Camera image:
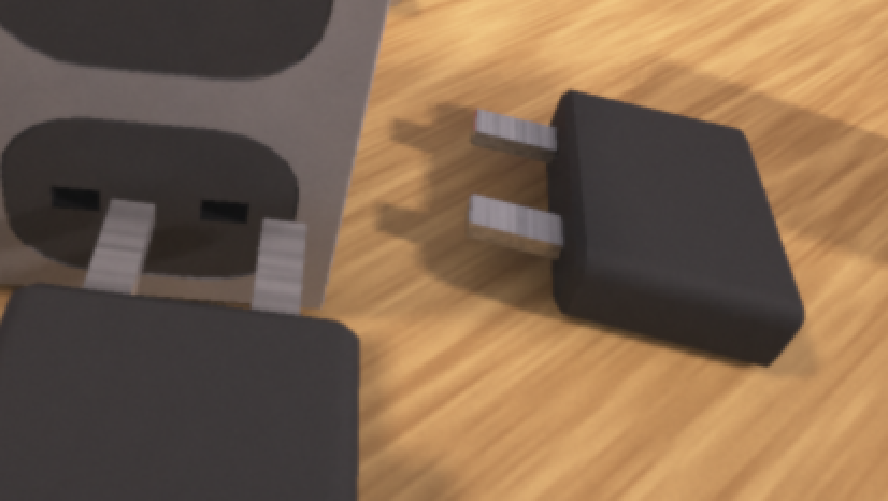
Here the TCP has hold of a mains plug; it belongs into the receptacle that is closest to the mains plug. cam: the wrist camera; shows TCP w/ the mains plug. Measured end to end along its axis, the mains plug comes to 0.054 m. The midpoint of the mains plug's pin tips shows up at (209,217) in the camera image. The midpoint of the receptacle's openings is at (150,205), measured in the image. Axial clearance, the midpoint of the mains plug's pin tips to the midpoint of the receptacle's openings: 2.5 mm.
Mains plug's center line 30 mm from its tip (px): (164,442)
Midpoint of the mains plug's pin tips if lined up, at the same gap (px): (147,220)
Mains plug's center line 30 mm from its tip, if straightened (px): (176,444)
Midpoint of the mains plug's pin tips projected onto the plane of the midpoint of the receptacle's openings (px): (211,203)
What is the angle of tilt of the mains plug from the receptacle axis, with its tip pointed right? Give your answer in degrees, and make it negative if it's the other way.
+2.7
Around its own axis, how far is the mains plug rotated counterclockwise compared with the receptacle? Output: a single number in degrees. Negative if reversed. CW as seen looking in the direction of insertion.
0.0
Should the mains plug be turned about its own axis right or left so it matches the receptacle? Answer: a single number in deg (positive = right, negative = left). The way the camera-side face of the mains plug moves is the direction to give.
0.0
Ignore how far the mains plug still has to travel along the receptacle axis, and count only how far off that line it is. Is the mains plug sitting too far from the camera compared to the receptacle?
No
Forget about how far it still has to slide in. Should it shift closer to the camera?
No
